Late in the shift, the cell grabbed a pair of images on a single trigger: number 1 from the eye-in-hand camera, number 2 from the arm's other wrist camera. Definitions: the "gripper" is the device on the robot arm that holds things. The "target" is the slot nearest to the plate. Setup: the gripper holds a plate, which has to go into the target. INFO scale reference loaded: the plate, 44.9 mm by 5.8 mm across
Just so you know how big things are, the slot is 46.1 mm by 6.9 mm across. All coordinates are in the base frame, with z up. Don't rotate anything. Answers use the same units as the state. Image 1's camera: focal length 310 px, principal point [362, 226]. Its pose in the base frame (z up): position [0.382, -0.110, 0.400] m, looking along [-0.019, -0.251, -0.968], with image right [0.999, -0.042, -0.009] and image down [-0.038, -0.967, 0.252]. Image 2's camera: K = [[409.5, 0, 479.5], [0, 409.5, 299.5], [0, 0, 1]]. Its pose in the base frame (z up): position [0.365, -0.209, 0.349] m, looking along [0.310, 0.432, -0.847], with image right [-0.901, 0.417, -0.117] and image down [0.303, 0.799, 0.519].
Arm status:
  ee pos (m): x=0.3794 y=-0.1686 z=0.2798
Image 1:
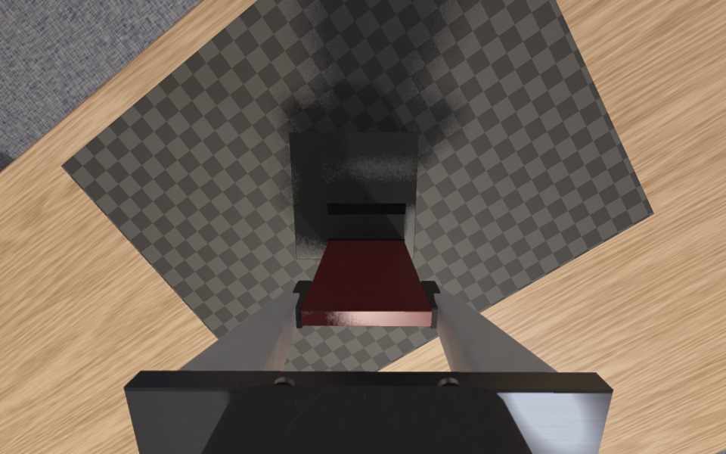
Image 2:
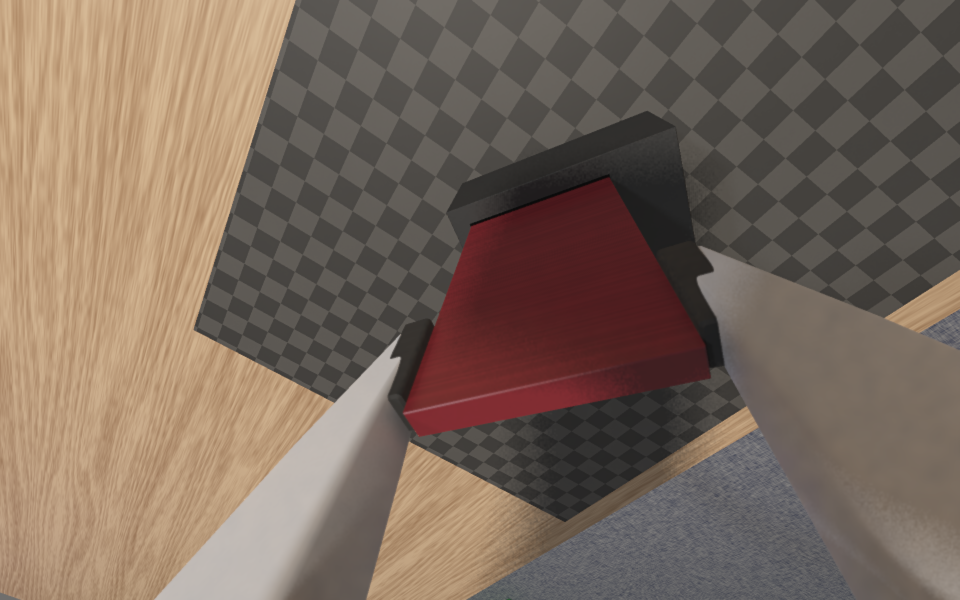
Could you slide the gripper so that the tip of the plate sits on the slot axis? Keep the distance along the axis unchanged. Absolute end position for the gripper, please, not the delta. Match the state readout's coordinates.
x=0.3795 y=-0.1686 z=0.2798
